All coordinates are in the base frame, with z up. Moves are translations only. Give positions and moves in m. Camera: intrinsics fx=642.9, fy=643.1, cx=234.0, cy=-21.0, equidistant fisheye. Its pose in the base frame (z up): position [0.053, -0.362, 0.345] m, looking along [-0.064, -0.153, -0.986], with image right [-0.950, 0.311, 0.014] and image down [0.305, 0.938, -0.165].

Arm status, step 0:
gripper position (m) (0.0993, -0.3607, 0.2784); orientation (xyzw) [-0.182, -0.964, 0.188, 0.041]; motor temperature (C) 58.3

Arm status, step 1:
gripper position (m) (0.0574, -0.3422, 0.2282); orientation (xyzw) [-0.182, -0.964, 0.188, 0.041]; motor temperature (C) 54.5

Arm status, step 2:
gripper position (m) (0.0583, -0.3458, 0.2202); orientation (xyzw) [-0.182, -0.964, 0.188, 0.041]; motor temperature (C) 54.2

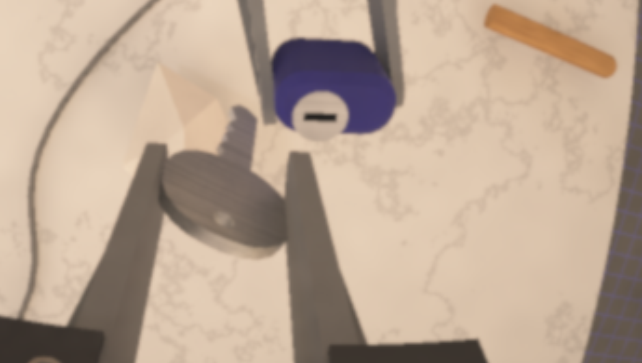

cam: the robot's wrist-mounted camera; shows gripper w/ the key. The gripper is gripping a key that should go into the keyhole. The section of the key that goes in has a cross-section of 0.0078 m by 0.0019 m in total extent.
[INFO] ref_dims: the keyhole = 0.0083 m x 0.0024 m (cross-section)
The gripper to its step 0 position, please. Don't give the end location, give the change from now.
(0.0410, -0.0149, 0.0582)
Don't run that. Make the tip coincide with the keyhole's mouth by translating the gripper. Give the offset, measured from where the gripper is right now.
(-0.0178, 0.0081, -0.0042)
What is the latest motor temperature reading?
54.2 C
